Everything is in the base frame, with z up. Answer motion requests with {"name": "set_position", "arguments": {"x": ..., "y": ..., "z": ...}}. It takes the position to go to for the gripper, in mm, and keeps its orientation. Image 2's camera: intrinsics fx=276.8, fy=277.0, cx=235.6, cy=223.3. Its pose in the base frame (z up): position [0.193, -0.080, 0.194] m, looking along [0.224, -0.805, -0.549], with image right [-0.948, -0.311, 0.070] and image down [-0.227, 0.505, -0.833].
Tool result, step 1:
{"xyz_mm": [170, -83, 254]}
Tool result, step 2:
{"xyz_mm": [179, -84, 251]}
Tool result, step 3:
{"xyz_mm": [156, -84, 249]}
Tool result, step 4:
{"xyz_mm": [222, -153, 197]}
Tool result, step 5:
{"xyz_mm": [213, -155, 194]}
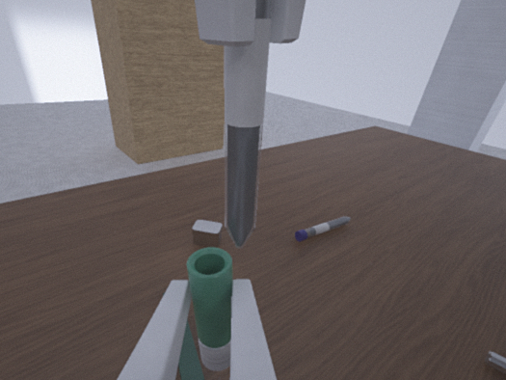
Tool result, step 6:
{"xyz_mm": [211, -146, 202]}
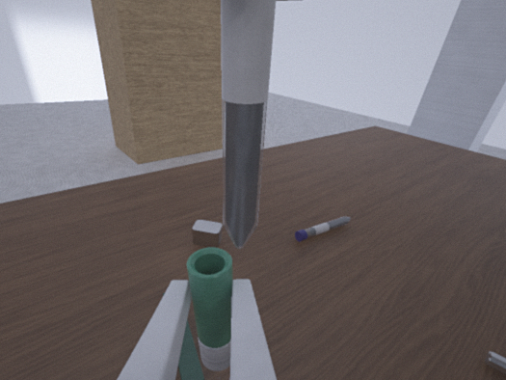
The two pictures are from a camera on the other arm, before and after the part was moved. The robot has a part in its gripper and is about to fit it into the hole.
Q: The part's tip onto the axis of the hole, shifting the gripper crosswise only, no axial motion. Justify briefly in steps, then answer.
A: Now at [211, -146, 202]
Move by [12, -1, -1]
x: 211 + 12 = 223
y: -146 - 1 = -147
z: 202 - 1 = 201
So: {"name": "set_position", "arguments": {"x": 223, "y": -147, "z": 201}}
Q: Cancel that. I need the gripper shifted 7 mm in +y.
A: {"name": "set_position", "arguments": {"x": 211, "y": -139, "z": 202}}
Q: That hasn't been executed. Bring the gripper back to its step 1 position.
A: {"name": "set_position", "arguments": {"x": 170, "y": -83, "z": 254}}
